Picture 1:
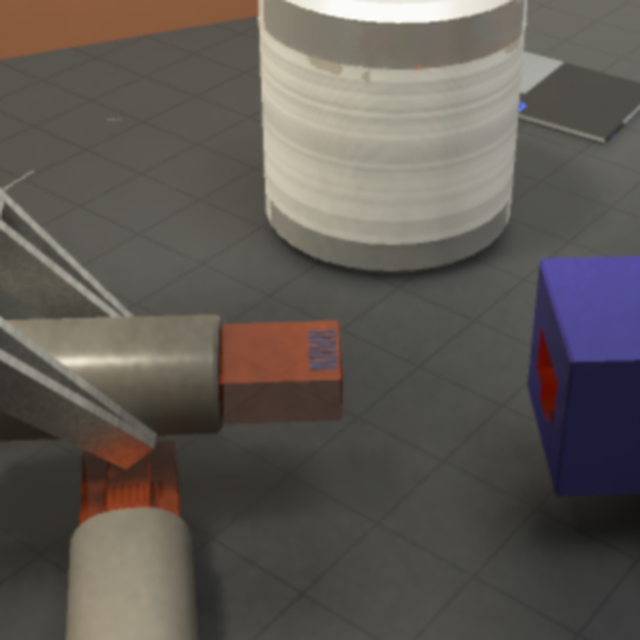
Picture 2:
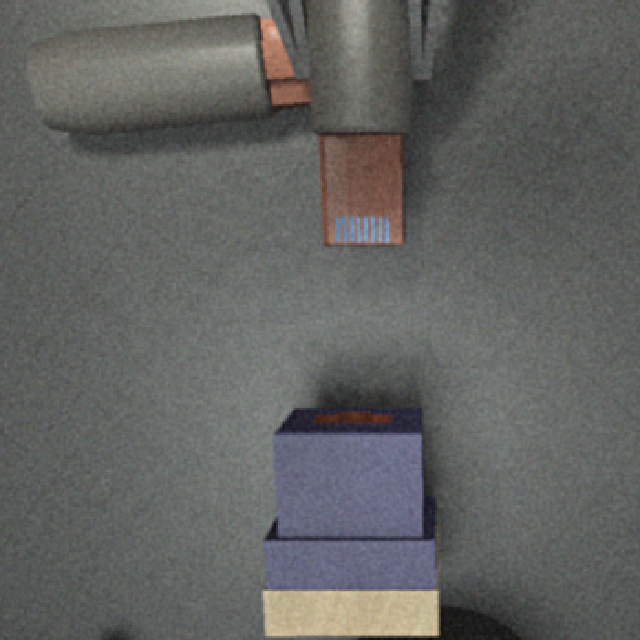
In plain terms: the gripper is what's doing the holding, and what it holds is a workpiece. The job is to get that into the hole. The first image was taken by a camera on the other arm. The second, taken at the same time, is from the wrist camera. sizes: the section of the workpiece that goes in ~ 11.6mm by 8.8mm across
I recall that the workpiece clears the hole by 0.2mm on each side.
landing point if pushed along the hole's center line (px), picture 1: [543, 363]
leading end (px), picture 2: [365, 245]
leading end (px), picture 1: [341, 369]
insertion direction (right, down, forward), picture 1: [1.00, -0.02, 0.10]
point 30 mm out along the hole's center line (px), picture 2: [347, 216]
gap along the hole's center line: 25.9 mm
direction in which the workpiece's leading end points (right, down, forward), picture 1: [1.00, -0.02, 0.10]
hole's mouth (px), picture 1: [546, 375]
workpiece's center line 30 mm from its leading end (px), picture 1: [99, 377]
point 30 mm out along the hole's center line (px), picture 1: [309, 383]
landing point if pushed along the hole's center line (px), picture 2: [369, 418]
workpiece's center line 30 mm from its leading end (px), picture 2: [359, 18]
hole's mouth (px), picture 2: [353, 418]
